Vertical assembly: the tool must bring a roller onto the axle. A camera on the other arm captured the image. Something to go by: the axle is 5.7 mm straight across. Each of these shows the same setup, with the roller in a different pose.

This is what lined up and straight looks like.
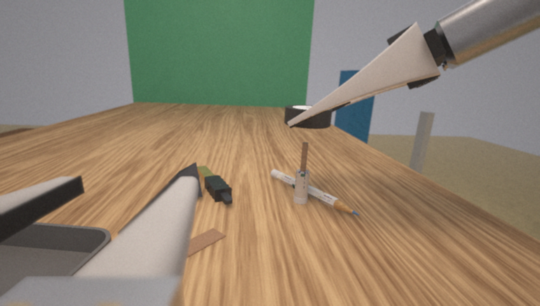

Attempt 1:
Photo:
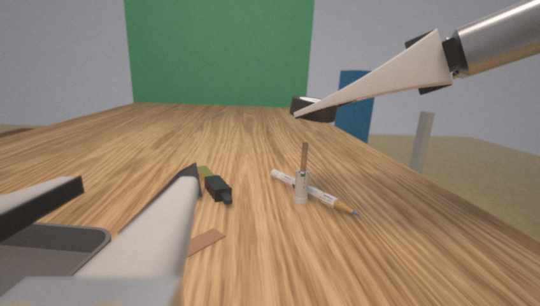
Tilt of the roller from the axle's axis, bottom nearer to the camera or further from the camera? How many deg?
2.0° further

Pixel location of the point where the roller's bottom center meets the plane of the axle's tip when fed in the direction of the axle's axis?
(309, 142)

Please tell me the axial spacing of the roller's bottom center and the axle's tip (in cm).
2.4

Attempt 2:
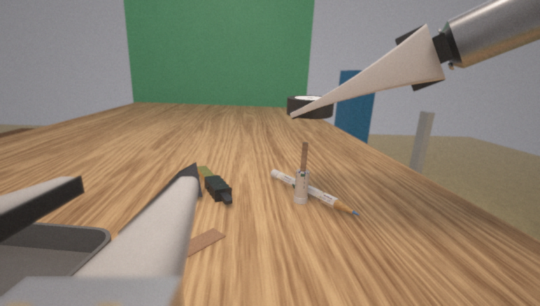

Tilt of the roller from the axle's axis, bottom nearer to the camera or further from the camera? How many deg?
2.5° further

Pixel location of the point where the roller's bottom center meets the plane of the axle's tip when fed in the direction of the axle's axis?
(307, 141)

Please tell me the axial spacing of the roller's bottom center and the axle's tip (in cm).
2.6

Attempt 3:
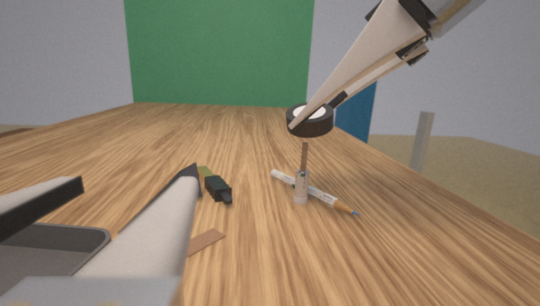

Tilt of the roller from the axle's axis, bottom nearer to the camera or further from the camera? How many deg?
18.2° further

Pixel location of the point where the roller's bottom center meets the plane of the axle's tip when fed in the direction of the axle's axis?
(308, 142)

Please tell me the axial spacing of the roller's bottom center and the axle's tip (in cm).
1.6

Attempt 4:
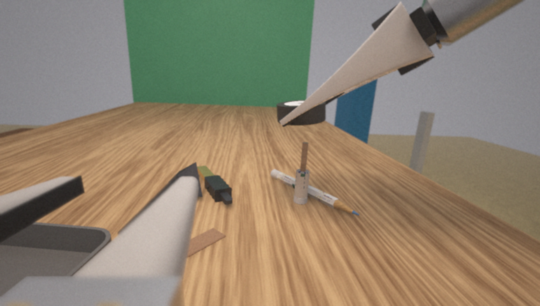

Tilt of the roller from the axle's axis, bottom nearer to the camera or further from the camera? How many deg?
2.4° further

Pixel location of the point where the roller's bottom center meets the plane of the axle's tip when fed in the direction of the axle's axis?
(299, 144)

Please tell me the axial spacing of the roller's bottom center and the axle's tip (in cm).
2.2

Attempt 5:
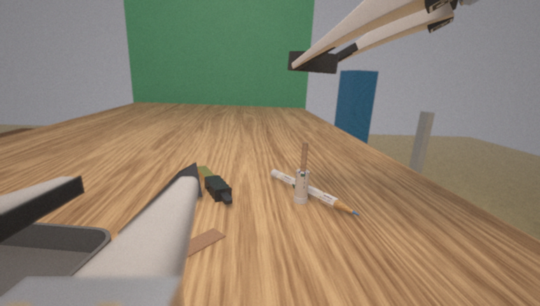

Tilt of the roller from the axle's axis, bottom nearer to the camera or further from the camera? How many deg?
1.1° further

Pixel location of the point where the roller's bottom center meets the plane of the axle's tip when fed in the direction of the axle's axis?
(305, 142)

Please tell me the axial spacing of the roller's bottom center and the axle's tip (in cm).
6.4

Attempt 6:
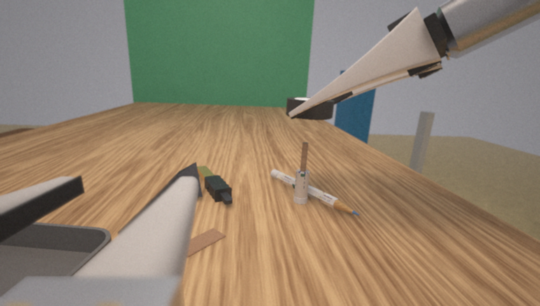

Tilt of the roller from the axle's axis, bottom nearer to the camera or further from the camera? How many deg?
0.0°

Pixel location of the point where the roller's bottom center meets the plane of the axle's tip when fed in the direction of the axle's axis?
(306, 142)

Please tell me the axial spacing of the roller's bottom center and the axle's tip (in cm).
2.5

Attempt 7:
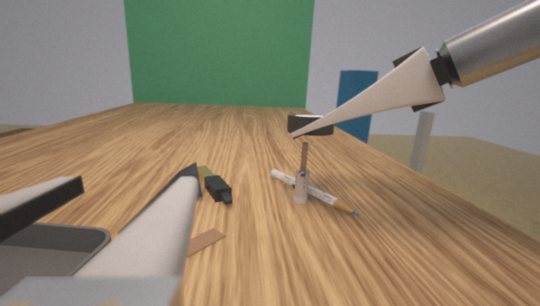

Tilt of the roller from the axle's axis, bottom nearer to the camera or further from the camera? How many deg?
4.5° nearer

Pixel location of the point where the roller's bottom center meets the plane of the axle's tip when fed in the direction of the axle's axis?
(309, 143)

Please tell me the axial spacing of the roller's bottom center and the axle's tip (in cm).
1.0
